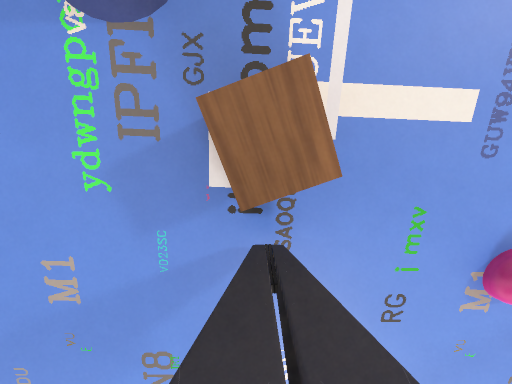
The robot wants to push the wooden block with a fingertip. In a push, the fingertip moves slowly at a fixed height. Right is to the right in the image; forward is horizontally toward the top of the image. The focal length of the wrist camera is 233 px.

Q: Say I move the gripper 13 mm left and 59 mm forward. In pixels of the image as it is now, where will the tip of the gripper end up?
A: (244, 144)

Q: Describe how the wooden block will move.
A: It slides, and turns clockwise by about 20° (seen from above).

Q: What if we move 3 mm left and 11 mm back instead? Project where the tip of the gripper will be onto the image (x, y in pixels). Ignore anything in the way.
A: (262, 264)
